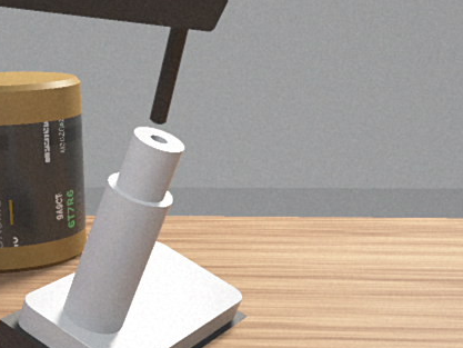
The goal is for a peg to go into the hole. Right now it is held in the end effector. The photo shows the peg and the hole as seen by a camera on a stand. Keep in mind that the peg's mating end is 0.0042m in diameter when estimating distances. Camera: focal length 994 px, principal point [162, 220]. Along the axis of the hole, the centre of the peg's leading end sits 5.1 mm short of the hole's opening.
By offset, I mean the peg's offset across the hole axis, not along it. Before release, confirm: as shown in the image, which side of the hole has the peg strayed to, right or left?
Left
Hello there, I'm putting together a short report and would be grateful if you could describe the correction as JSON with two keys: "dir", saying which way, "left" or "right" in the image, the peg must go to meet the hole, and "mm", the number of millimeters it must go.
{"dir": "right", "mm": 1.9}
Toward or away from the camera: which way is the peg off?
Toward the camera
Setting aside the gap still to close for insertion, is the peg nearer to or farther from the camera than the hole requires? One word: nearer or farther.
nearer
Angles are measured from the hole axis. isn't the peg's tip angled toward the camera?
no
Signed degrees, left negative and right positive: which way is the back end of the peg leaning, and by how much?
-6°
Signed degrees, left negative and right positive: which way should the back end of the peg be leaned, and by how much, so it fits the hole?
+6°
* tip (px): [157, 121]
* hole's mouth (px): [159, 139]
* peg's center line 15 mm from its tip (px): [171, 63]
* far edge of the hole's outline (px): [160, 136]
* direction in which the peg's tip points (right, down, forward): [-0.22, 0.85, 0.48]
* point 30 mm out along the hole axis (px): [201, 25]
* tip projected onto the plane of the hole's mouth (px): [150, 140]
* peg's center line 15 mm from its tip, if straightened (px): [178, 64]
